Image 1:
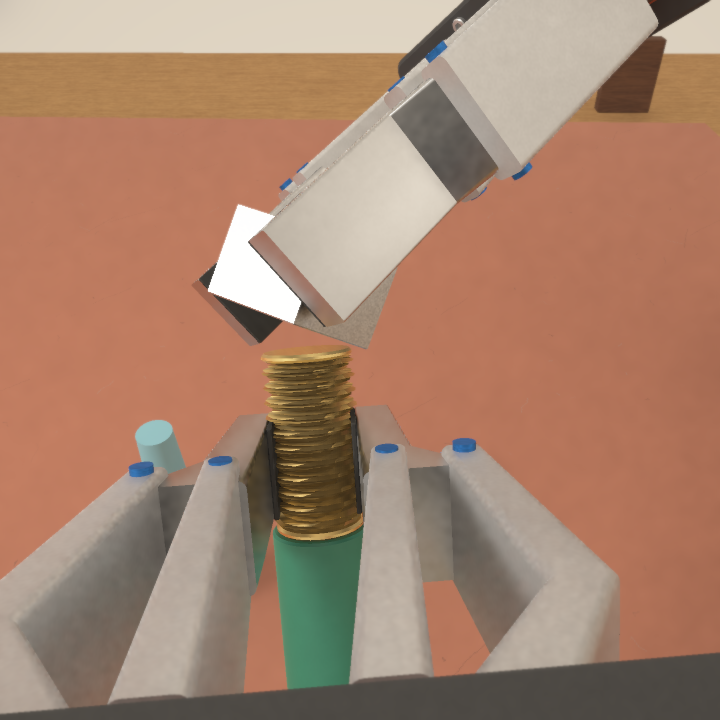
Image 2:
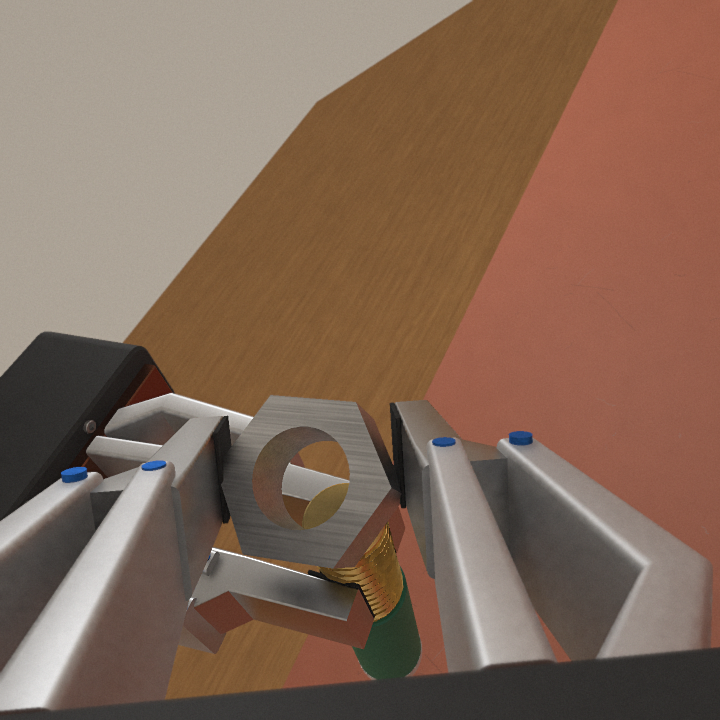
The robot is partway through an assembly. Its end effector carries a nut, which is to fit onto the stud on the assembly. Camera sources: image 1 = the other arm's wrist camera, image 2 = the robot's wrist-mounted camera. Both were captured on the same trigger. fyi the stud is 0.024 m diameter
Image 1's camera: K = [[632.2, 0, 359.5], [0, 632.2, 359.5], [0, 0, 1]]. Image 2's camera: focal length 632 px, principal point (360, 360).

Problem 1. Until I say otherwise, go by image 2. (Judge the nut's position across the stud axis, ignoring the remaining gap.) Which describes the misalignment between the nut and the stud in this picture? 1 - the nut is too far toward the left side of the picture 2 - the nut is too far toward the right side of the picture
1

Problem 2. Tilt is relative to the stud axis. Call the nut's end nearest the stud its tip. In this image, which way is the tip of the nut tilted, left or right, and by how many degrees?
Right, 13 degrees

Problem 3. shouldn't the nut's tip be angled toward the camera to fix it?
yes

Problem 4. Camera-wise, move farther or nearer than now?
Nearer

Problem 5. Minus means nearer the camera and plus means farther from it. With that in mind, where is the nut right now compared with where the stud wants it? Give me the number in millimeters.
+6.4 mm

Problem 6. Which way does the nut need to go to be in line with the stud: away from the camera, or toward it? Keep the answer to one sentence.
It needs to go toward the camera.
